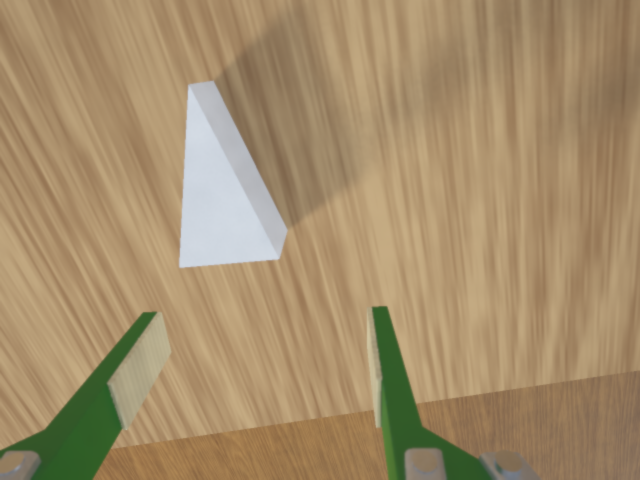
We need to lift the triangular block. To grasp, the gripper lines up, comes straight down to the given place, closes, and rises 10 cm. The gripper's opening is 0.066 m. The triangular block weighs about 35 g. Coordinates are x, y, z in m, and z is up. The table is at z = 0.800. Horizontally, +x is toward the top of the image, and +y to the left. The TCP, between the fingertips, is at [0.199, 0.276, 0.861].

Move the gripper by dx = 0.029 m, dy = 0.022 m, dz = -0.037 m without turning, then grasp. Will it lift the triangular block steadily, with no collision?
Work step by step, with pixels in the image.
Open fingertips: [136, 210] and [305, 203]
Their height above the table: 0.024 m
Way in: clear.
The fingers overlap it by 0.006 m from their tips.
Width at the pads: 0.031 m
Once gripped, the pads press on it about 15° from head-on.
Weight: about 35 g
Center of mass: [226, 198], 0.001 m horizontally from the middle of where it's gripped
The pads can hold that.
Answer: Yes
